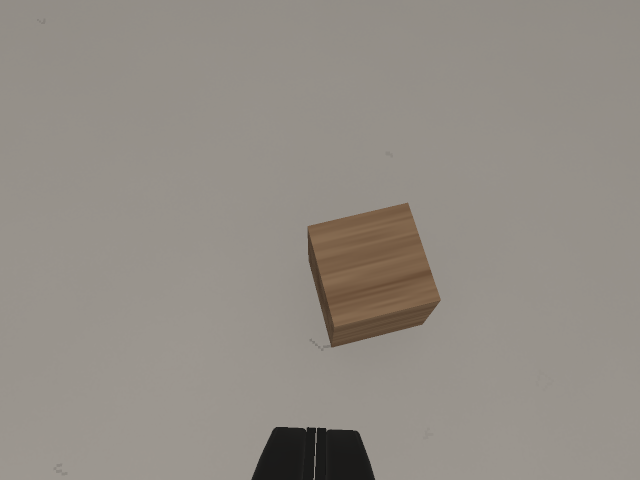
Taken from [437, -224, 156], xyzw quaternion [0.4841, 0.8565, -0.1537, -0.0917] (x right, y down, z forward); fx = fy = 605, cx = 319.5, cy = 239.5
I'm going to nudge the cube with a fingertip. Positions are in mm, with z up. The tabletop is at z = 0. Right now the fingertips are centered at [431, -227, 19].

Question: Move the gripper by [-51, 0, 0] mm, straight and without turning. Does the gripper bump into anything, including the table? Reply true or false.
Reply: true
